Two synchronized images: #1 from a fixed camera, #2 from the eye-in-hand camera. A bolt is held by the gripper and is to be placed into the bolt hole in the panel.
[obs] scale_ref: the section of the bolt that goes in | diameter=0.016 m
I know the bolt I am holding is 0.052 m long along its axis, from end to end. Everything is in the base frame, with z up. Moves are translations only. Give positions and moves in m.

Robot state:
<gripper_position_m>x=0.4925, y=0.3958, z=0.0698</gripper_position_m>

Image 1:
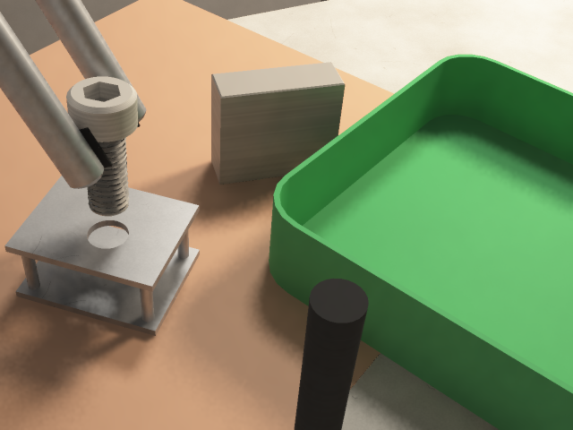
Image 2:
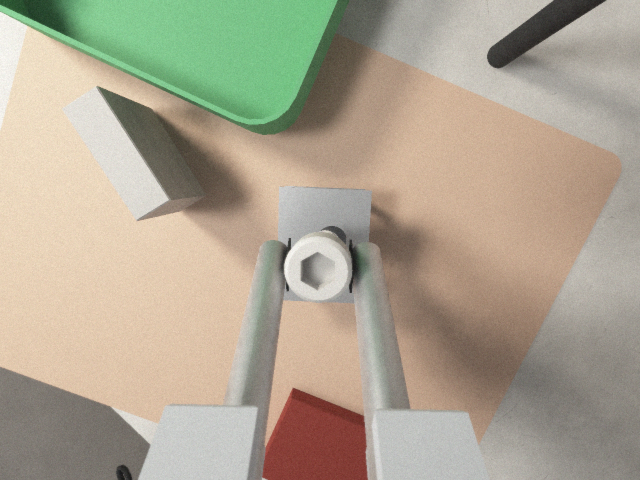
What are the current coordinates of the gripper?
x=0.4925, y=0.3958, z=0.0698
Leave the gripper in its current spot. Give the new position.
x=0.4925, y=0.3958, z=0.0698
